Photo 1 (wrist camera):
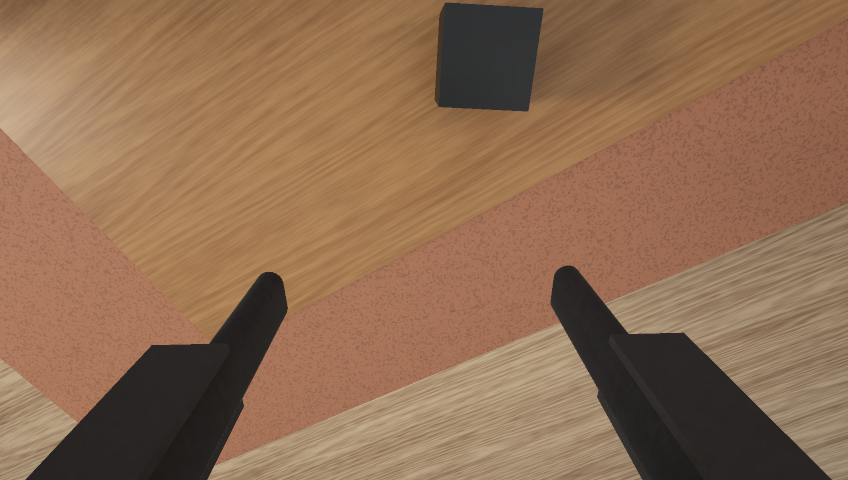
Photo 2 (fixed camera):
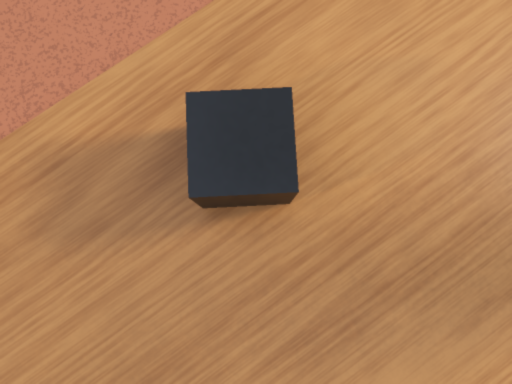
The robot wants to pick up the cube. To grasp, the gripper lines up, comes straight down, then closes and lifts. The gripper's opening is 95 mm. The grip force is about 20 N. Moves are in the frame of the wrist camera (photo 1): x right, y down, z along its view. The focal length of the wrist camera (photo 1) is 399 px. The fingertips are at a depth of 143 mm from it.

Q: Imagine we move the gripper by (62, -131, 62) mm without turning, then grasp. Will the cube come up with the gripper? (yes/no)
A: no

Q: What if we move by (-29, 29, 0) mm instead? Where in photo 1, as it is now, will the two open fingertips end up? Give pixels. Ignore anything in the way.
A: (205, 375) and (471, 369)

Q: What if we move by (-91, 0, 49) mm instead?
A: (132, 279) and (330, 275)

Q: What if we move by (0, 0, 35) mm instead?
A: (313, 283) and (526, 278)

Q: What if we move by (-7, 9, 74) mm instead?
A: (320, 291) and (495, 287)

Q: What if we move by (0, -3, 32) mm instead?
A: (311, 277) and (528, 272)

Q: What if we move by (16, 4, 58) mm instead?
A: (358, 285) and (545, 281)

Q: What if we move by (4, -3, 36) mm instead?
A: (323, 275) and (534, 270)
